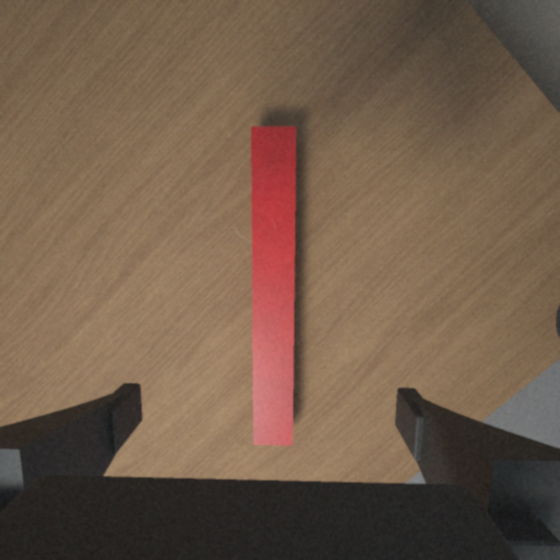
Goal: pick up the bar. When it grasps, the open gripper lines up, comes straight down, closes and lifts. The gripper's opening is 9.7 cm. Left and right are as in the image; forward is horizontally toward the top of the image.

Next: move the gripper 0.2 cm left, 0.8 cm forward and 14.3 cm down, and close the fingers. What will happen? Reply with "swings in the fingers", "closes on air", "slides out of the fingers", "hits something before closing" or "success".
closes on air

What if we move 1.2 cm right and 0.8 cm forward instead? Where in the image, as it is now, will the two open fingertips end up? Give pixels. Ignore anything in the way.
[171, 383] and [428, 388]
